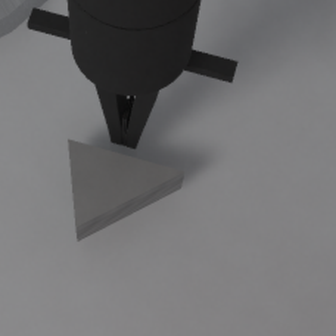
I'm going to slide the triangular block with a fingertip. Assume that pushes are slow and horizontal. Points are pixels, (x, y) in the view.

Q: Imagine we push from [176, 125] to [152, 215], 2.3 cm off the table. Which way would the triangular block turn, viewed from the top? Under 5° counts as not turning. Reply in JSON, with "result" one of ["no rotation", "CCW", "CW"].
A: {"result": "CW"}

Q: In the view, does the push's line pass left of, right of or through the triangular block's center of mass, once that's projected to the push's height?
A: Right of it
